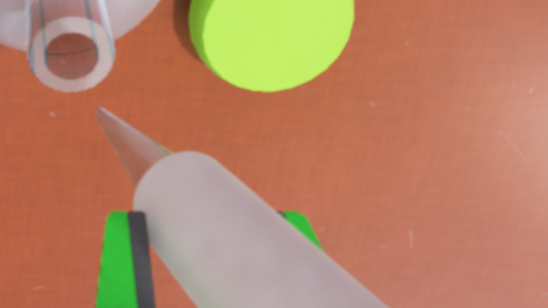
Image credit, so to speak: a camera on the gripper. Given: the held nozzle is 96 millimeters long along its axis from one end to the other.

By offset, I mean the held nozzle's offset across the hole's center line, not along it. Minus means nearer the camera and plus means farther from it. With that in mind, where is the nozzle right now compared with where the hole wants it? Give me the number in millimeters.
+2.0 mm
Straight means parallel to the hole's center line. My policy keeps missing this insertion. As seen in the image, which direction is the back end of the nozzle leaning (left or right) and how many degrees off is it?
Right, 13.5 degrees
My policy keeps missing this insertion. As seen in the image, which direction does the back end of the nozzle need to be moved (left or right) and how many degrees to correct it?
Left, 13.5 degrees
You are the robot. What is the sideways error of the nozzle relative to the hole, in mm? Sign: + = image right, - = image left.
+3.5 mm
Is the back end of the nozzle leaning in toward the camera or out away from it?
toward
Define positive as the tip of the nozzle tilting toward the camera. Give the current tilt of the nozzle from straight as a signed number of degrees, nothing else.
-13.9
